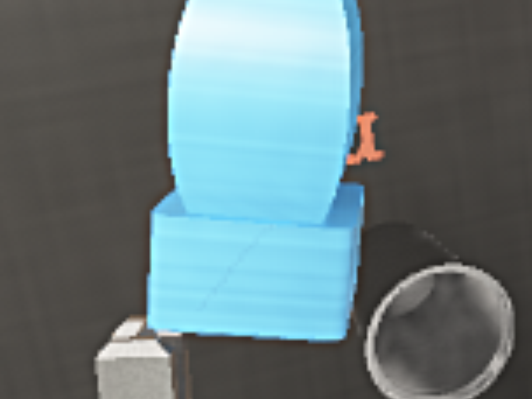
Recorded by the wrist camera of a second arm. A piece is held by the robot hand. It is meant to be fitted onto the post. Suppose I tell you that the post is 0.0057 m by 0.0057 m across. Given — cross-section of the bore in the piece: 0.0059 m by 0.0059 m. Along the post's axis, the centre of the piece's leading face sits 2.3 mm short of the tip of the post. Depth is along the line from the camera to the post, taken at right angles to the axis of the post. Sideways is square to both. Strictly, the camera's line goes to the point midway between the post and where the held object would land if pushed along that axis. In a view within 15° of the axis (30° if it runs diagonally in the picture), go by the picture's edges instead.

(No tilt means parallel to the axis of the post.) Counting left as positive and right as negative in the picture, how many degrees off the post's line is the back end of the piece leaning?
-6°
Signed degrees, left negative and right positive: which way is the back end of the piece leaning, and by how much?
+6°
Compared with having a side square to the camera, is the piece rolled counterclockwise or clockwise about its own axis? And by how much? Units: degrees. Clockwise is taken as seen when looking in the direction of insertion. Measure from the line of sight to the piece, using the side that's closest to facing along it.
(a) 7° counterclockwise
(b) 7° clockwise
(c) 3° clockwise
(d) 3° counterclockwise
b
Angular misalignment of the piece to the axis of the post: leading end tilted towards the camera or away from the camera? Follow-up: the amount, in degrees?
Towards, 1°
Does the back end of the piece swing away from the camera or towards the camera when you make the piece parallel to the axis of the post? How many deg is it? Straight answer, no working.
Towards, 1°
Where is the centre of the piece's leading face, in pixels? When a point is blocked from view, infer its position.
(261, 303)
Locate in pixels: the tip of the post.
(141, 328)
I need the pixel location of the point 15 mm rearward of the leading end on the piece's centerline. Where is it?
(273, 125)
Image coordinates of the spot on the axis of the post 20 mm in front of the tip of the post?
(121, 90)
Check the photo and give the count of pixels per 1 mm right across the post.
13.1
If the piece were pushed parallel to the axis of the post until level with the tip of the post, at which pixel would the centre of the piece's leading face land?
(262, 329)
